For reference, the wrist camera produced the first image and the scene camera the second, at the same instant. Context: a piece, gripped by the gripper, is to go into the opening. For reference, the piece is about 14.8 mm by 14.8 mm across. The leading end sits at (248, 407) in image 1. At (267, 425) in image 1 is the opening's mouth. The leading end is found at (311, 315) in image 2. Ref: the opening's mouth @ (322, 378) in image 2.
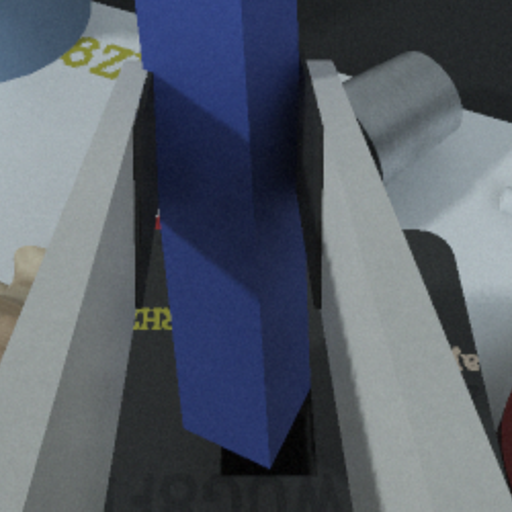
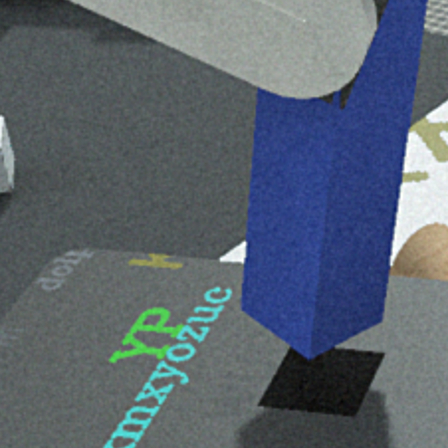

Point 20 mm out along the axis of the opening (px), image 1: (270, 360)
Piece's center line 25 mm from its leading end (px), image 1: (239, 287)
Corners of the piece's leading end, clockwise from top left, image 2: (240, 309), (314, 274), (382, 321), (309, 359)
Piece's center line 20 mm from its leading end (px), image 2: (324, 201)
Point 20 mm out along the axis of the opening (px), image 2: (305, 268)
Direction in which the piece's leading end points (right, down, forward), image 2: [-0.15, 0.83, 0.54]
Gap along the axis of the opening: 9.1 mm
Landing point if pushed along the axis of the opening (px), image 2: (319, 364)
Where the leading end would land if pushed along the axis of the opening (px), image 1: (247, 435)
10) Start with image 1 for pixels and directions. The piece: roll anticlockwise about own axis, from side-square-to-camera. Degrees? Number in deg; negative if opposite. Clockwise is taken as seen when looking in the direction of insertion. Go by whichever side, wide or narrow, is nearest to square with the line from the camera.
-31
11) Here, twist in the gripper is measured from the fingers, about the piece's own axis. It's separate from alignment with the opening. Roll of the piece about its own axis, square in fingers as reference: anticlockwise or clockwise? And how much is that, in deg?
28 deg clockwise
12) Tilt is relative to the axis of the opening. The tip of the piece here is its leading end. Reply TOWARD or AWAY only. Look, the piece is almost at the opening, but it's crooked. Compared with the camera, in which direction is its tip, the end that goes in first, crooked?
TOWARD
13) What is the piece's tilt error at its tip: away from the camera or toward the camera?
The tip is off by 12° toward the camera.
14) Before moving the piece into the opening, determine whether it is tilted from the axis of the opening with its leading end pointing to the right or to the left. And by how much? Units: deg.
4 deg right
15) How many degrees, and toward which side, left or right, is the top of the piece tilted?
4 degrees, left
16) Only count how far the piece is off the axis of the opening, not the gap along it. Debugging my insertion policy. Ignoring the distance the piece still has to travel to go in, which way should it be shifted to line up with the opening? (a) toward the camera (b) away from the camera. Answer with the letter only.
b
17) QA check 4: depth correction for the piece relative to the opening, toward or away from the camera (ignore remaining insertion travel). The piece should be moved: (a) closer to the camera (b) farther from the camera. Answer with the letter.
b
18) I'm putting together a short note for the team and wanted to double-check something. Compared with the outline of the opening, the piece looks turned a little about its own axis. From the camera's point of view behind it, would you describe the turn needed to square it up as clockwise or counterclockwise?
Counterclockwise
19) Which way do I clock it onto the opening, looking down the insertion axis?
Counterclockwise
